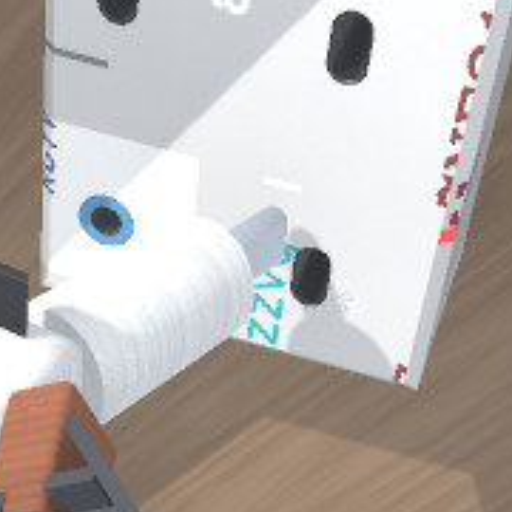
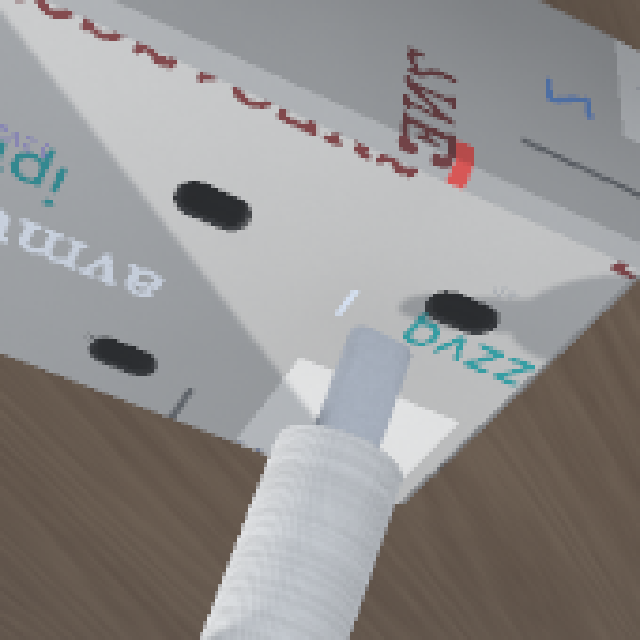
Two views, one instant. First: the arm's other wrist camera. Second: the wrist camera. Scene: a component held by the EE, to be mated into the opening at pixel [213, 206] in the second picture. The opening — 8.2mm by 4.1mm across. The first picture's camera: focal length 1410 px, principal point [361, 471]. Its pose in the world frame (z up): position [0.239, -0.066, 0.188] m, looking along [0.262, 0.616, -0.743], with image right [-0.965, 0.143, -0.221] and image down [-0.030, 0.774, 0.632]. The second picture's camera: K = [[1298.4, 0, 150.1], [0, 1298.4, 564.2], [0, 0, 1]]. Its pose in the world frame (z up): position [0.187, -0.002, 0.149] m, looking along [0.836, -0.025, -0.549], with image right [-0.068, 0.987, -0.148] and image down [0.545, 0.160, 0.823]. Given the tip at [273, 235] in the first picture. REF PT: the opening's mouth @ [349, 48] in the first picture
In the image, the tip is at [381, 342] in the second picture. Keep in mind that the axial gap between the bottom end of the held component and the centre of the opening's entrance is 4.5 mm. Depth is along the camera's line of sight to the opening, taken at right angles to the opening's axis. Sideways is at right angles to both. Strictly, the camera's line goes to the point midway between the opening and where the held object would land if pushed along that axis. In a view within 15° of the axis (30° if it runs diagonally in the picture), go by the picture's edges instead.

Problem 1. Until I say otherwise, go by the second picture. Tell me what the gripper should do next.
Swing the component's back end 12.4 degrees right and 12.3 degrees towards the camera, pivoting on its tip. Turn it 3.5 degrees clockwise, as seen from its back end. Move the component 20.5 mm left and 13.6 mm towards the camera. Then slide it straight in.
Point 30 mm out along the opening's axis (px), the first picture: [280, 173]
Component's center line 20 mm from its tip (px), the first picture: [184, 290]
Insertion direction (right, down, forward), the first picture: [0.22, -0.63, 0.74]
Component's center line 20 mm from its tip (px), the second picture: [327, 490]
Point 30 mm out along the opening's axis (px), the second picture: [175, 414]
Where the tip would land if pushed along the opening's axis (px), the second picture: [383, 314]
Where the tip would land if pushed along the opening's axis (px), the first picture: [283, 217]
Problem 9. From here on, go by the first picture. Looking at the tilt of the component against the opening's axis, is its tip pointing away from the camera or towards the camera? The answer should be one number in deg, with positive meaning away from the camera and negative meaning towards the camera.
+2.0
